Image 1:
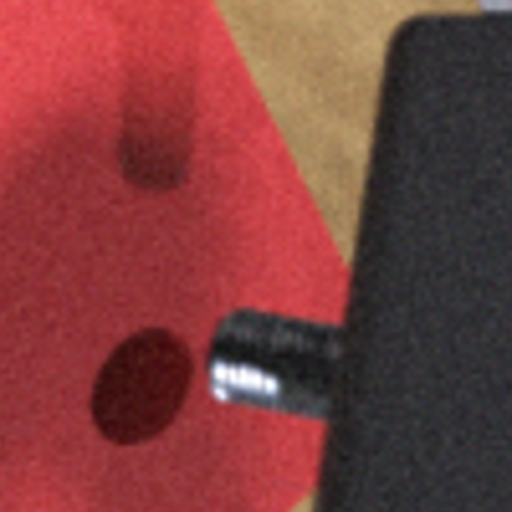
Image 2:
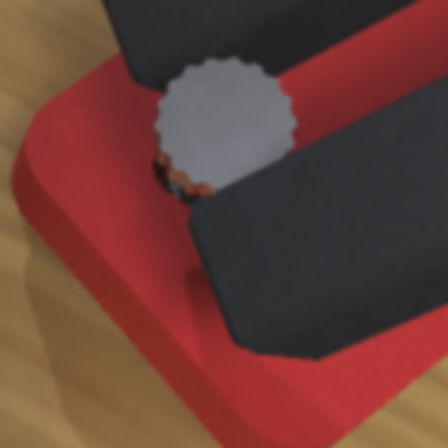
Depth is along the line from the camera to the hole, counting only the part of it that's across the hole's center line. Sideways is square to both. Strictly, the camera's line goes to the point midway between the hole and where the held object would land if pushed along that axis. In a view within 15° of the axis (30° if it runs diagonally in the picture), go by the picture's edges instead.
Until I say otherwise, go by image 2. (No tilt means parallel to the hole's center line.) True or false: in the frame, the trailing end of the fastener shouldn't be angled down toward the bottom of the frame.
True

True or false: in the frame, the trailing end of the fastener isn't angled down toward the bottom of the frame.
False

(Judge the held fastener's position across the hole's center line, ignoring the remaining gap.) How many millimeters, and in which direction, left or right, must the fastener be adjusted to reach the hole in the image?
0.7 mm, right

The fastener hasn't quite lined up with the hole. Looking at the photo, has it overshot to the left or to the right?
It has overshot to the left.

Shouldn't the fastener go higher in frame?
Yes

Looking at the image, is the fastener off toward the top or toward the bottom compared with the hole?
It's off toward the bottom of the image.

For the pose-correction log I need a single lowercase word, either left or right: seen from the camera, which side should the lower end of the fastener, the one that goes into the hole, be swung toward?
left
